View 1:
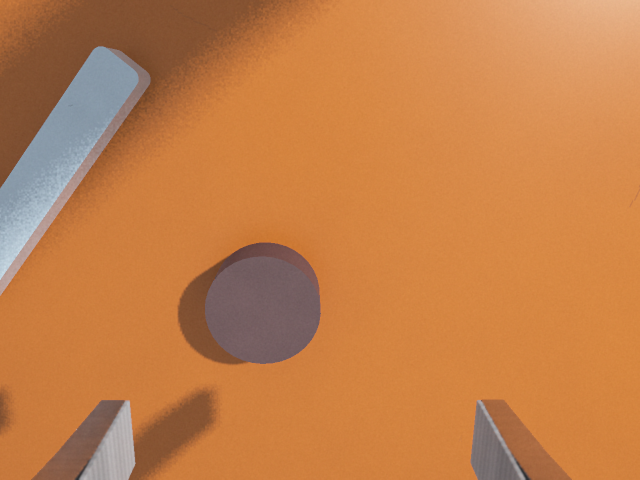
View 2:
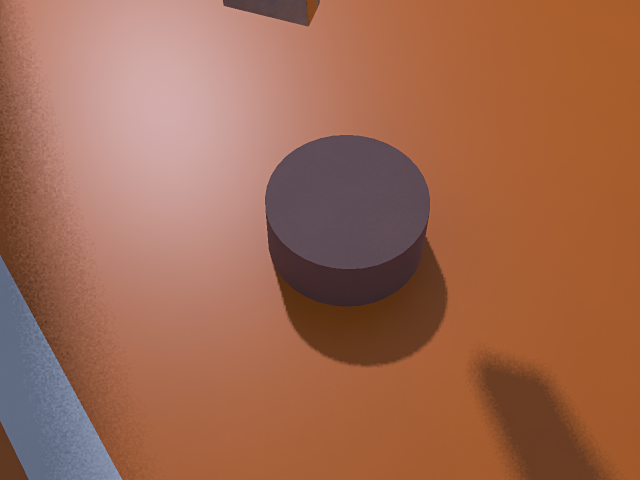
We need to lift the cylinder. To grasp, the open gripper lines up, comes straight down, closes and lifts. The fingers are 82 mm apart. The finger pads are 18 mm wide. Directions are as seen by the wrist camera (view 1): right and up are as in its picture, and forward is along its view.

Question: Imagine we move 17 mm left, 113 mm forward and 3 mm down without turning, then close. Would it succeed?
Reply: No.
